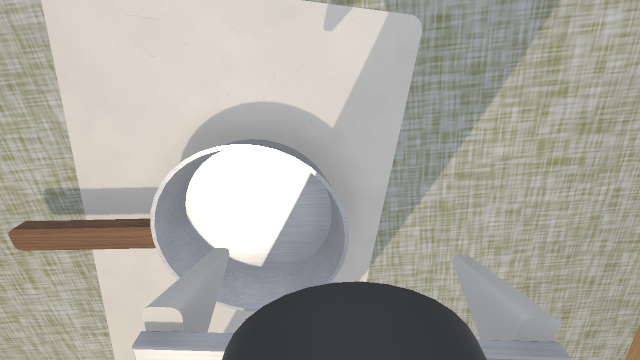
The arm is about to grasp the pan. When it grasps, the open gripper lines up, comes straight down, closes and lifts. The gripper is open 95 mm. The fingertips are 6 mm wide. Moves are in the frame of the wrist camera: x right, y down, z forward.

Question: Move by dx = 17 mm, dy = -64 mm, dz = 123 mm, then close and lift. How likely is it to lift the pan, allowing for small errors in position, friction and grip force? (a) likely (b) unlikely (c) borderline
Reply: b

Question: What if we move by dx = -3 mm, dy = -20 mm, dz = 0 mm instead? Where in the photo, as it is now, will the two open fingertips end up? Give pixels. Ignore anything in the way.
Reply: (222, 204) and (446, 210)

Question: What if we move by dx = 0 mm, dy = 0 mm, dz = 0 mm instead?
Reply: (229, 252) and (452, 258)
